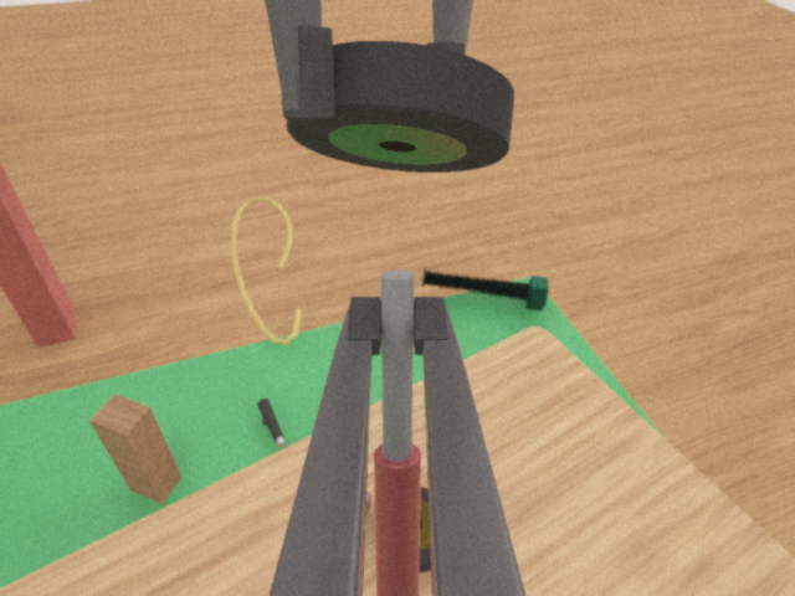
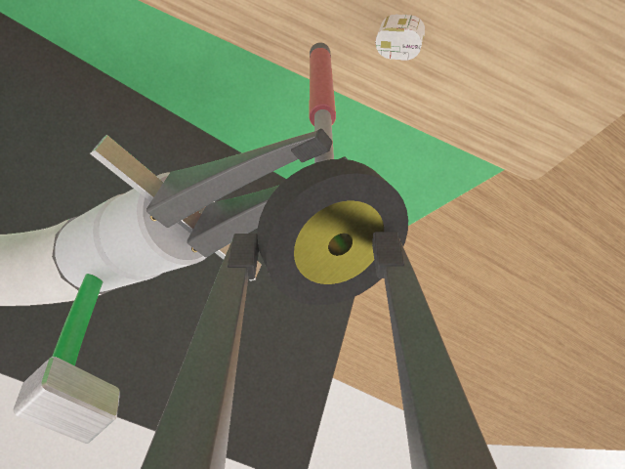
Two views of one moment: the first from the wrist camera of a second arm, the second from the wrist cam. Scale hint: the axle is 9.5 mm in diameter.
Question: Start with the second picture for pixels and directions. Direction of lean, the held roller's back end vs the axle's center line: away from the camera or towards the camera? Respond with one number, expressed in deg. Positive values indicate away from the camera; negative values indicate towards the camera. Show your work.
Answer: Leading end at (326, 225)
10 mm back along its center line: (336, 238)
If it were straight, that would be at (327, 242)
The difference has a component of 2.3 px towards the camera
At about 1.94 px/mm, that's 2.3 / 1.94 = 1.2 mm
Its back end leans asin(1.2 / 10) = 7° that way, so its leading end points away from the camera
=> -7
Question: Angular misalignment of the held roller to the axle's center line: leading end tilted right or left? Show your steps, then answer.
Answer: Leading end at (326, 225)
10 mm back along its center line: (336, 238)
If it were straight, that would be at (327, 242)
The difference has a component of 9.0 px right
At about 2.61 px/mm, that's 9.0 / 2.61 = 3.4 mm
Its back end leans asin(3.4 / 10) = 20° that way, so its leading end points left
=> Left
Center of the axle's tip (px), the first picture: (397, 274)
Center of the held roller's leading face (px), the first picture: (397, 146)
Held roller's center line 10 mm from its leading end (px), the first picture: (401, 108)
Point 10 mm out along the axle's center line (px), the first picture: (397, 240)
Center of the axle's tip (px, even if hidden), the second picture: (325, 176)
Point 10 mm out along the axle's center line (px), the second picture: (325, 189)
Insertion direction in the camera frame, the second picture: [0.00, -0.66, 0.75]
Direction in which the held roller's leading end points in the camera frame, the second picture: [-0.34, -0.51, 0.79]
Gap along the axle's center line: 35.3 mm
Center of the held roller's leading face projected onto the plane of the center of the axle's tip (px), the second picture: (324, 176)
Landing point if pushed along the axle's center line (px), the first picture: (397, 274)
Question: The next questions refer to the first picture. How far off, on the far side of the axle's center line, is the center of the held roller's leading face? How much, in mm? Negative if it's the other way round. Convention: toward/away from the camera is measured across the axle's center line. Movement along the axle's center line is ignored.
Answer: -0.2
